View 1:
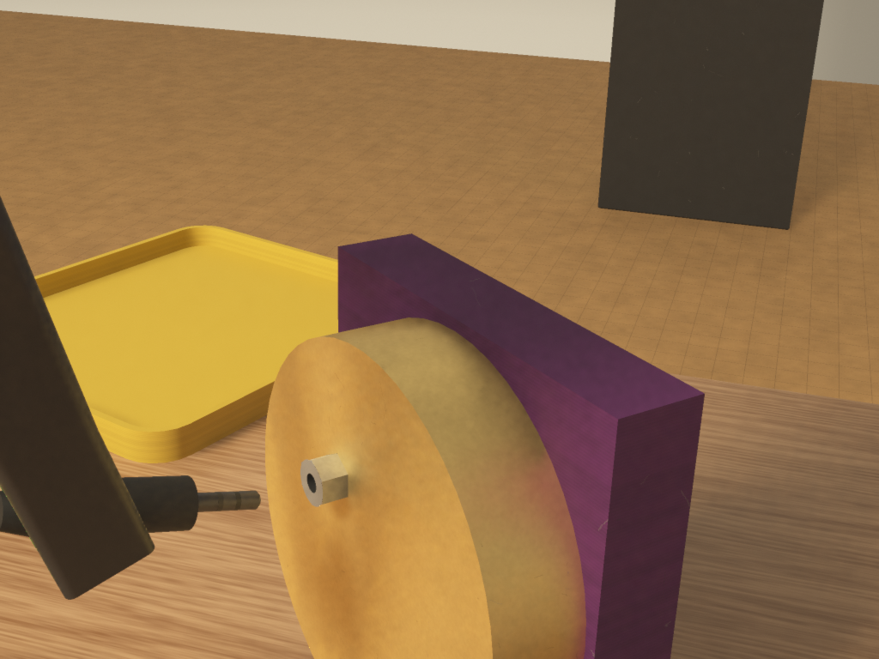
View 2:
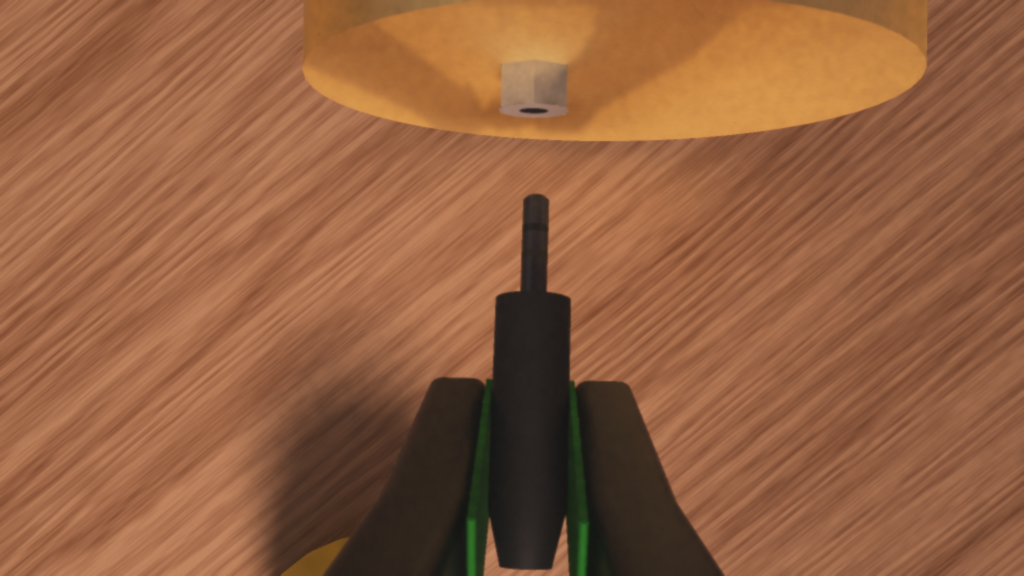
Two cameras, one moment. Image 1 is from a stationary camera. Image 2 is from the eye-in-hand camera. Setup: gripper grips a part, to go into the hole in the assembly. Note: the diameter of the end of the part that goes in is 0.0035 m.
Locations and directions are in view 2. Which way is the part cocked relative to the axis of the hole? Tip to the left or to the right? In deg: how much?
right, 0.5 degrees
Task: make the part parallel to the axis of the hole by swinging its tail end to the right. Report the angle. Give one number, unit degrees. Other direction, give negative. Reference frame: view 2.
+0.5
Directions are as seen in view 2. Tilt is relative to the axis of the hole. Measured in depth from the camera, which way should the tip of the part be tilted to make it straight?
Toward the camera
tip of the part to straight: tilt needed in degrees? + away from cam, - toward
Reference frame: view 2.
-14.0°
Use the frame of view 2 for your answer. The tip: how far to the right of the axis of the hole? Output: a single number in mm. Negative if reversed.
+0.6
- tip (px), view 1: (257, 499)
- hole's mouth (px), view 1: (311, 483)
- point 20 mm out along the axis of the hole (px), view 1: (213, 511)
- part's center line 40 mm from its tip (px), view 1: (40, 509)
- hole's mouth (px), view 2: (533, 110)
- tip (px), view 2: (536, 196)
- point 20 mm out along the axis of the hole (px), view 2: (530, 260)
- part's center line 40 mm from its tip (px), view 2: (527, 507)
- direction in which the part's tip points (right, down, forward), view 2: [0.03, -0.97, 0.23]
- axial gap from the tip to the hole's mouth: 11.5 mm
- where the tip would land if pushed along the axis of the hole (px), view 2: (538, 110)
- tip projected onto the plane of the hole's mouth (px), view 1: (313, 484)
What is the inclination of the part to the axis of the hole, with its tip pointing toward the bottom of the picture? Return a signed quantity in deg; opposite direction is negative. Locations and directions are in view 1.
+11.9
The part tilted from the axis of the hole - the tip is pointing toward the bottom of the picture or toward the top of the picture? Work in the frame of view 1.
down
